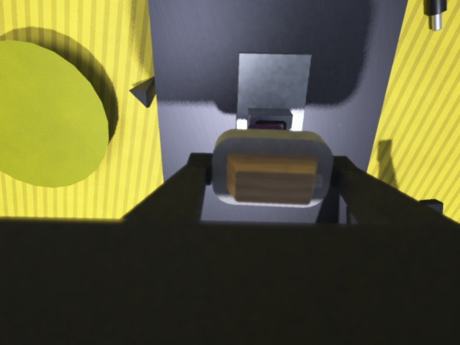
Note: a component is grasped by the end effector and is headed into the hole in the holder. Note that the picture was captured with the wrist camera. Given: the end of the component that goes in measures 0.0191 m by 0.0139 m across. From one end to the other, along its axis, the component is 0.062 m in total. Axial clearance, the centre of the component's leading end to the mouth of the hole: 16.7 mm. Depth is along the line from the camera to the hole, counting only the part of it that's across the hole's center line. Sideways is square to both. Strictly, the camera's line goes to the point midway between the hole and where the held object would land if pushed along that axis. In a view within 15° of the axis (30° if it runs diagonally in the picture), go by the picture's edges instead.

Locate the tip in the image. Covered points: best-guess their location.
[264, 136]
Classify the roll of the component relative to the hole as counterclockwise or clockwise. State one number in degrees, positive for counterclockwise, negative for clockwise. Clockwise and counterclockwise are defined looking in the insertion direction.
0
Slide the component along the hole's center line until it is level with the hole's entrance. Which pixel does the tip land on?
[261, 127]
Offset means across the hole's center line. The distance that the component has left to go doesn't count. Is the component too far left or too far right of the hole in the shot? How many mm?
Left, 4.1 mm
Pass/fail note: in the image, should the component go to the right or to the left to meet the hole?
To the right
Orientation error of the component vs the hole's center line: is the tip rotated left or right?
Right
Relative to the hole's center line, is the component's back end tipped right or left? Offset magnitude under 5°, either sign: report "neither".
neither
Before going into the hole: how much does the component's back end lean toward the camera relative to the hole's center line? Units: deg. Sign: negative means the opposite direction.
1
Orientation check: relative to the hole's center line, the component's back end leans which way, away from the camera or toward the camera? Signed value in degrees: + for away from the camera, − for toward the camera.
-1
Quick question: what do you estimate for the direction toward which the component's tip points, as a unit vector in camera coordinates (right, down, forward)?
[0.05, -0.42, 0.91]
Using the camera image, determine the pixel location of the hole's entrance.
[270, 131]
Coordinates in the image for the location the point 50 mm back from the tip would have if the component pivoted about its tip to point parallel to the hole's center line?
[275, 174]
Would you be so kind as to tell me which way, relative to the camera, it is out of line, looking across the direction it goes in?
Toward the camera
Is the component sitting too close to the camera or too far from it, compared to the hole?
Too close
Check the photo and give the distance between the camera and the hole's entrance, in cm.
18.6 cm
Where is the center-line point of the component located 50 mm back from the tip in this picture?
[271, 174]
